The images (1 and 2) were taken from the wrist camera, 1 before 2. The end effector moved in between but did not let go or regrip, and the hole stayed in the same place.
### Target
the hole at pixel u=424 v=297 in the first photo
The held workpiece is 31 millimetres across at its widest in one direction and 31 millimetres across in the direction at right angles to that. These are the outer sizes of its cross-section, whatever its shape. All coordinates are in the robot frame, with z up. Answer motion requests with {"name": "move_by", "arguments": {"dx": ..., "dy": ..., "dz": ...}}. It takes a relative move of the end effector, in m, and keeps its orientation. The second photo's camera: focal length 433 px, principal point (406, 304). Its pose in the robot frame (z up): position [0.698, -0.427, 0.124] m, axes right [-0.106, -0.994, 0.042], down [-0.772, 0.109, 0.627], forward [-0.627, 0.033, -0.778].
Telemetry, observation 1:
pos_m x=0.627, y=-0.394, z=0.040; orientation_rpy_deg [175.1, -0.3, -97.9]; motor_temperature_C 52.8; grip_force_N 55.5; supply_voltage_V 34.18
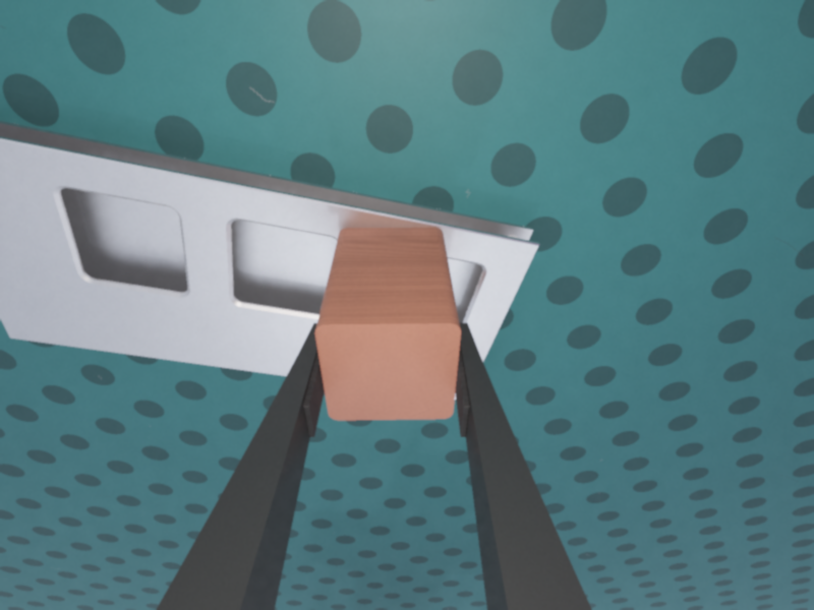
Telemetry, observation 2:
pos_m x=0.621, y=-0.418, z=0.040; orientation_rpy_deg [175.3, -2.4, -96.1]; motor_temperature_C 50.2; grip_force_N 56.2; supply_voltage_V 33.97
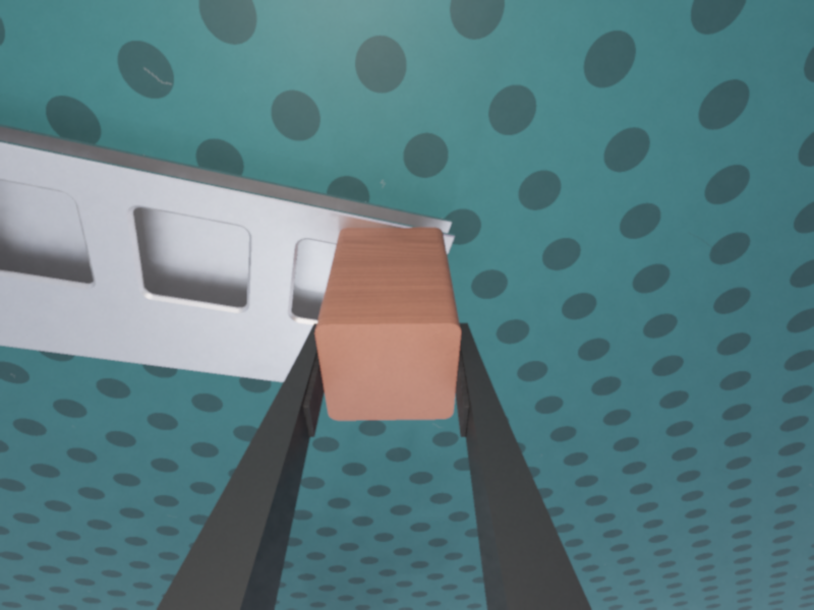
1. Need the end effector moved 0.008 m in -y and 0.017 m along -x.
{"name": "move_by", "arguments": {"dx": -0.017, "dy": -0.008, "dz": 0.000}}
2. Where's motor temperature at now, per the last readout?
50.2 C
